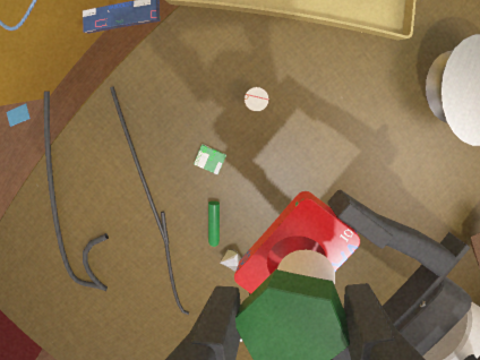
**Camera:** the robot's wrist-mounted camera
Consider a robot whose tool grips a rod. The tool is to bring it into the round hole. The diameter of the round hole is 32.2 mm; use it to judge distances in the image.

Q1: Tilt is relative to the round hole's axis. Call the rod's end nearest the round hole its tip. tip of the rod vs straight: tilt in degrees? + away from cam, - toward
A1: +2.0°
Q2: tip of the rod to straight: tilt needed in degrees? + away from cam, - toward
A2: -2.0°
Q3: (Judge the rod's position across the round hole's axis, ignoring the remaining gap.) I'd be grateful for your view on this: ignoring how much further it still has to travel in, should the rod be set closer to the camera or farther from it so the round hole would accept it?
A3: closer
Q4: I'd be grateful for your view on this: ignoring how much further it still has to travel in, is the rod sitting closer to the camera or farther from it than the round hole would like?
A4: farther
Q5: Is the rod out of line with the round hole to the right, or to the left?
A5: right
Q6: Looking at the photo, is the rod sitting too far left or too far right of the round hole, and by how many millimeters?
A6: Too far right, 4.4 mm
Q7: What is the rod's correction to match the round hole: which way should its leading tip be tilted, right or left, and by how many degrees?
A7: Left, 9.3 degrees
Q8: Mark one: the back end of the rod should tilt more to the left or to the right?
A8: right
